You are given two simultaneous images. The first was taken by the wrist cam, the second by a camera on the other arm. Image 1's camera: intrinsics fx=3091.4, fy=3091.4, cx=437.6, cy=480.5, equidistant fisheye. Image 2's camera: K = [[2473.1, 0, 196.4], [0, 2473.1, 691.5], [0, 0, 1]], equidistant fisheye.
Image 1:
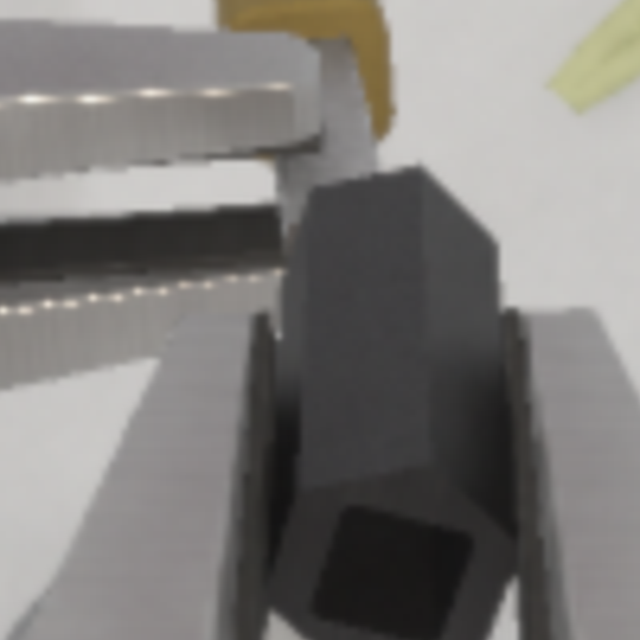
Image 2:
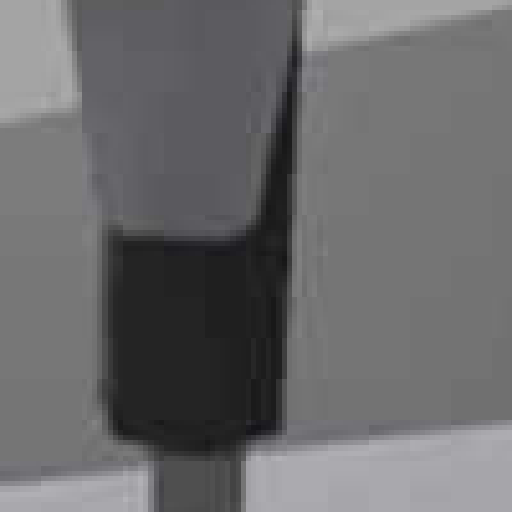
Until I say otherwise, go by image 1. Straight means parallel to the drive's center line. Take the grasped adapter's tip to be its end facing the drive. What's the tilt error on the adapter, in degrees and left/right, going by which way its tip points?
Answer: 5° right
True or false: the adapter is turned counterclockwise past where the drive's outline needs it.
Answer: False
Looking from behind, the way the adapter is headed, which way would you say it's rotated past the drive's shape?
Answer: Clockwise.
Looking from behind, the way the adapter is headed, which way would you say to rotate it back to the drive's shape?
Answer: Counterclockwise.
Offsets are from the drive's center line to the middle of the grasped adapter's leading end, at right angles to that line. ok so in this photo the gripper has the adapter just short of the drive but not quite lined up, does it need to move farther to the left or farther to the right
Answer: farther to the left
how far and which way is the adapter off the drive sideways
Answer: 3 mm right
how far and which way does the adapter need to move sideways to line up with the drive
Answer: 3 mm left
